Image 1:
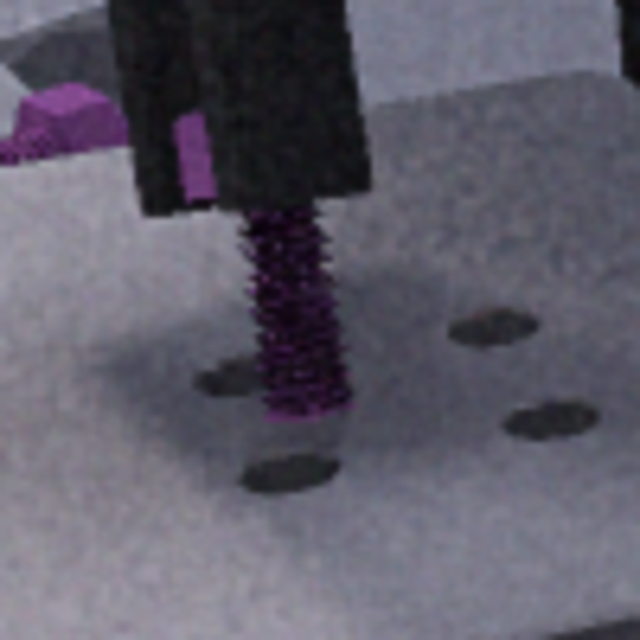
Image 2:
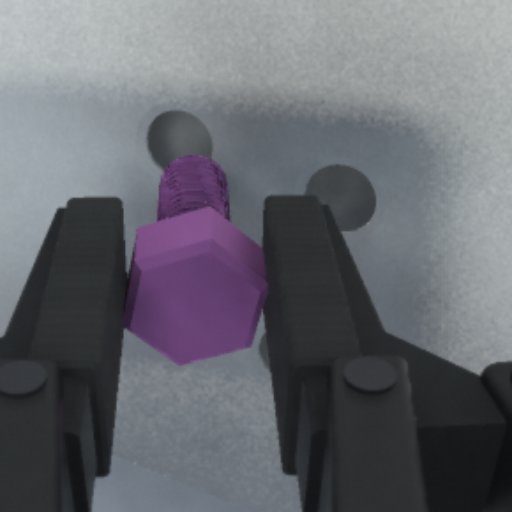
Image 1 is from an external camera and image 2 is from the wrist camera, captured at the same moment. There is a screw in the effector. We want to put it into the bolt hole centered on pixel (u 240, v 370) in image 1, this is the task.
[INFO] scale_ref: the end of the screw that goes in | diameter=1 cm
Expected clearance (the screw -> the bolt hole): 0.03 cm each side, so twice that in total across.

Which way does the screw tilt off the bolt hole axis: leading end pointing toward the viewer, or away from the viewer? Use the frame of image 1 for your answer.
Toward

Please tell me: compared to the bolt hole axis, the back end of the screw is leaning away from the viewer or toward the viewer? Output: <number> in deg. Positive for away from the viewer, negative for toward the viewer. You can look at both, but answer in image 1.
+20

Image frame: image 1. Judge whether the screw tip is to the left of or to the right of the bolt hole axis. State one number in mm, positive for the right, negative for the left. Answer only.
+7

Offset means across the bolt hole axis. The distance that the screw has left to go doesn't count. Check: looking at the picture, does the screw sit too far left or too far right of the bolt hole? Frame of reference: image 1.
Too far right

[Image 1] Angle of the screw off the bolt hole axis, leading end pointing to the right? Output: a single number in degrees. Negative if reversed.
+1

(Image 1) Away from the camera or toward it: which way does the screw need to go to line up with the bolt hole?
away

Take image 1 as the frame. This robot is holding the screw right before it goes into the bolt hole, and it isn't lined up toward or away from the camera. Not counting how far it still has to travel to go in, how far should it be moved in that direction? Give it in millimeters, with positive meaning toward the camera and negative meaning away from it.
-20 mm
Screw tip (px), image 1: (311, 415)
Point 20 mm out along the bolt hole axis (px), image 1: (217, 200)
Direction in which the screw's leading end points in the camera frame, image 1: [0.14, 0.99, 0.07]
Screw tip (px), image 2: (193, 184)
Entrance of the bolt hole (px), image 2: (339, 201)
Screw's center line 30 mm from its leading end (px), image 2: (194, 297)
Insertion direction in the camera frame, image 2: [0.33, -0.42, 0.84]
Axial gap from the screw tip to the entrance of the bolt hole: 3 mm
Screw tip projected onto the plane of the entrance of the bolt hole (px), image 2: (199, 177)
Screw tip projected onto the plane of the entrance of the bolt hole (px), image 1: (314, 440)
